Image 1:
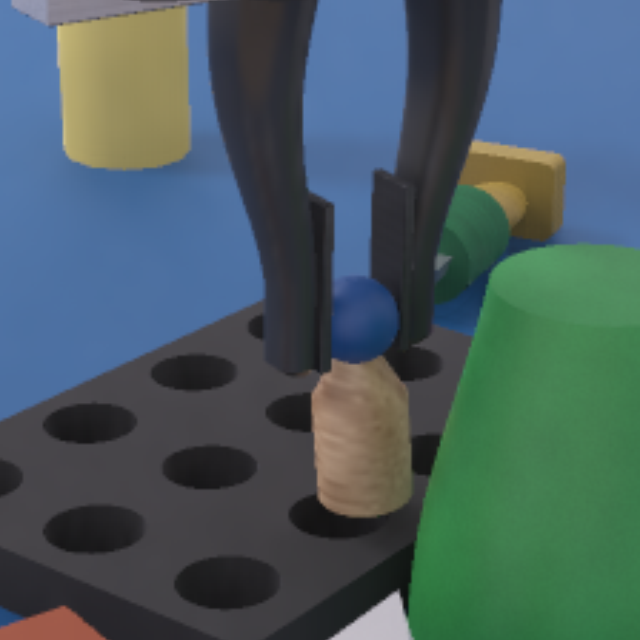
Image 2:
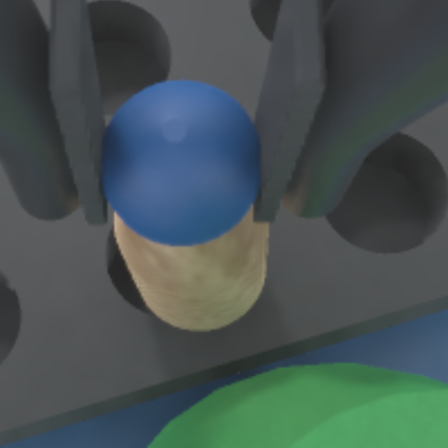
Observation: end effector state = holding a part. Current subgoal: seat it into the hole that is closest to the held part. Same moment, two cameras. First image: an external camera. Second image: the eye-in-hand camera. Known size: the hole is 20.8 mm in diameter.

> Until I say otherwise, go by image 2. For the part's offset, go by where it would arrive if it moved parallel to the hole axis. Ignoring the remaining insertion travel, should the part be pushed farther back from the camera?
Yes.
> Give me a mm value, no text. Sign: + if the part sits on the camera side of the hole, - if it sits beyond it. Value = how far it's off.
3.5
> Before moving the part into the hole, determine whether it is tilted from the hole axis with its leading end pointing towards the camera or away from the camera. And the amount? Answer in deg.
0.8° away
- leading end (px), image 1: [366, 493]
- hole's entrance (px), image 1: [338, 514]
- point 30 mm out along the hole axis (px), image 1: [339, 384]
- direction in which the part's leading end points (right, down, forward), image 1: [0.02, 0.86, 0.50]
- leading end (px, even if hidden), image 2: [200, 267]
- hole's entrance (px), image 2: [172, 253]
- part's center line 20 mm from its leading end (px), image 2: [192, 225]
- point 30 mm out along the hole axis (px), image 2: [173, 181]
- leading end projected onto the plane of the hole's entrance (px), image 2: [199, 277]
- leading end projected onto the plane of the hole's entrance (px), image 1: [365, 516]
